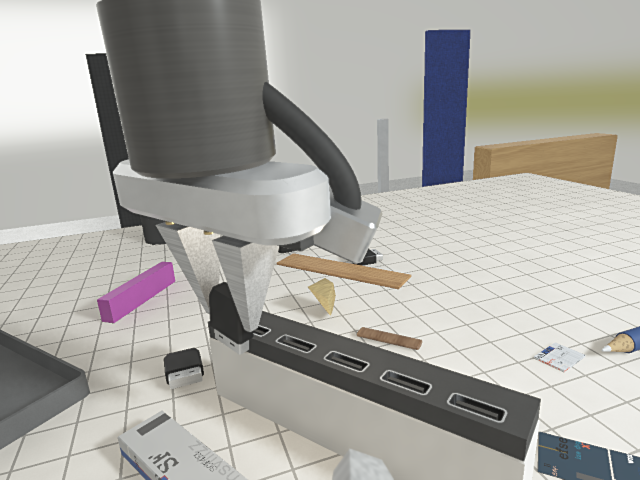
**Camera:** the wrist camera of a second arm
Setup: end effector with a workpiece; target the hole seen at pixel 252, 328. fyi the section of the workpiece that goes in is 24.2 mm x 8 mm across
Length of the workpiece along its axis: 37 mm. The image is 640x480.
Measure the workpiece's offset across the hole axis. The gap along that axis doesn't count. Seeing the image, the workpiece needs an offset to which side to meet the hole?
The right
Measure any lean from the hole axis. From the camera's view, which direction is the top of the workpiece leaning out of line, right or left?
Right
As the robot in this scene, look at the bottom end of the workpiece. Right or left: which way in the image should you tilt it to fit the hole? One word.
right
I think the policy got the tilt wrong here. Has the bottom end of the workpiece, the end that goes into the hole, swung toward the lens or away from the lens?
away
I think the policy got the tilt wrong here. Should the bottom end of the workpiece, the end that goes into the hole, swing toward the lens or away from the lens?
toward
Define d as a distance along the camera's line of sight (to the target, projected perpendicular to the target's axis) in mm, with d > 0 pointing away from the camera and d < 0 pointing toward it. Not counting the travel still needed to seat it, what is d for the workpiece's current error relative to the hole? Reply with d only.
-20.4
